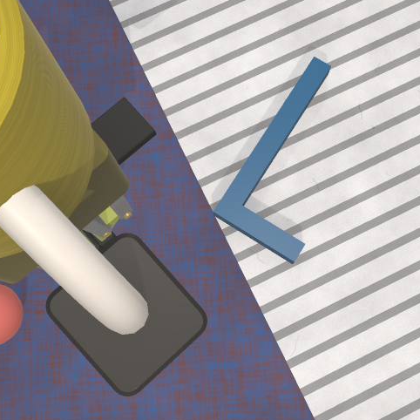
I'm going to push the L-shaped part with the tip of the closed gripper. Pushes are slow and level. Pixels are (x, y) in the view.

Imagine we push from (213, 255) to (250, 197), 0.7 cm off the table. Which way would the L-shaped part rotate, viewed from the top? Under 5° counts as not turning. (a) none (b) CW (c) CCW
a
